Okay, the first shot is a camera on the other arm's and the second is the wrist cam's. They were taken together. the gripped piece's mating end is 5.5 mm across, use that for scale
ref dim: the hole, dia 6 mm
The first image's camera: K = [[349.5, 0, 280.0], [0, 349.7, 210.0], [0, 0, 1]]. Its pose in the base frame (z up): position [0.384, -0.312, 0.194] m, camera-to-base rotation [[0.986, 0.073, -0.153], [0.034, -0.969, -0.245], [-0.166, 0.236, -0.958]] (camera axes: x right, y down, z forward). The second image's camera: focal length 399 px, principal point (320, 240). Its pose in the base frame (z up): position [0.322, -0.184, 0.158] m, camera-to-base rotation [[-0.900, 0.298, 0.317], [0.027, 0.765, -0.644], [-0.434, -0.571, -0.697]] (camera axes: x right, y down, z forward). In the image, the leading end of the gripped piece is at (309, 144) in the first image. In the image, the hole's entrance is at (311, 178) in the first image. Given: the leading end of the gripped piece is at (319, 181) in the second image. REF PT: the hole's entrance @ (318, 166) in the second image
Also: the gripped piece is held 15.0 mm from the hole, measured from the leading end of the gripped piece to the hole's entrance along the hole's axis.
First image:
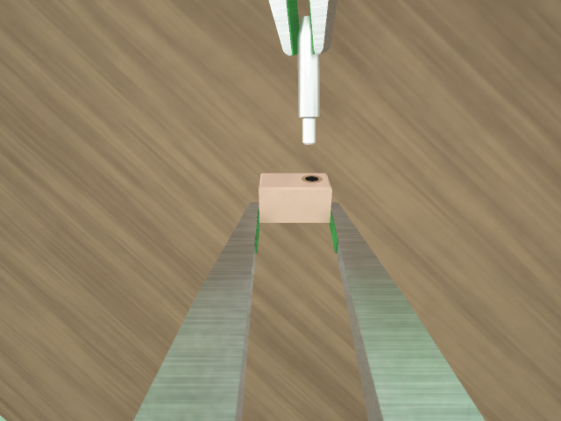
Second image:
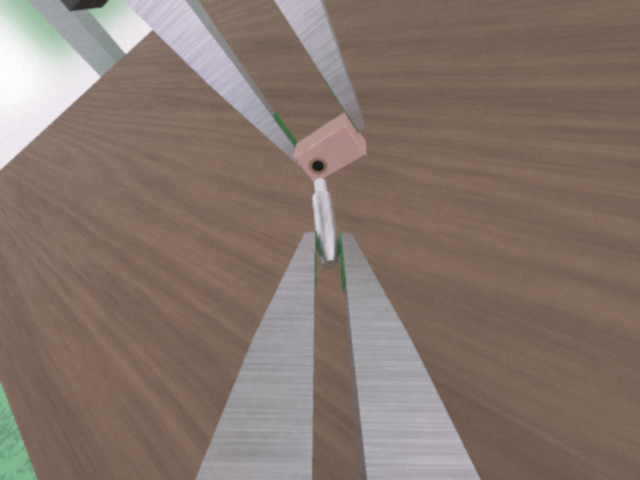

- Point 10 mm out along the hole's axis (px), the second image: (316, 176)
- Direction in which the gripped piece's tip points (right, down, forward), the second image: [-0.08, -0.75, 0.65]
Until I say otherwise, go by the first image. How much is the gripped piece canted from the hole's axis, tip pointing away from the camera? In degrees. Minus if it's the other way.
-13
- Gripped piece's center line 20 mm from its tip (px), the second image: (323, 212)
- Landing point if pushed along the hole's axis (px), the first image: (307, 178)
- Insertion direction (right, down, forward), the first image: [0.00, 0.90, 0.44]
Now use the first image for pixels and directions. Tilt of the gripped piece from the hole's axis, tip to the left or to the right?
Right
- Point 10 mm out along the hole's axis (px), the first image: (312, 156)
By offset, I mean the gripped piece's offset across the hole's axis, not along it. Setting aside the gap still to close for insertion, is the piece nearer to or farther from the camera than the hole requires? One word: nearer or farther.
farther
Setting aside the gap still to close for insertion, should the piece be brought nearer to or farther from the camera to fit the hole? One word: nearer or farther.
nearer
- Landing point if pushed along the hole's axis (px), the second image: (322, 165)
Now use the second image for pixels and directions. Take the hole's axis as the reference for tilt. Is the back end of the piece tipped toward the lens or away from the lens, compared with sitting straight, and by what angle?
Away from the lens, 9°
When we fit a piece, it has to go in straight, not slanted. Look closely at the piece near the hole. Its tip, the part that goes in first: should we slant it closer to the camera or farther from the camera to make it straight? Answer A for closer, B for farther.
B
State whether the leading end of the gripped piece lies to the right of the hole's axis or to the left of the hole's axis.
Right
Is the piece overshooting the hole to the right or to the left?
right
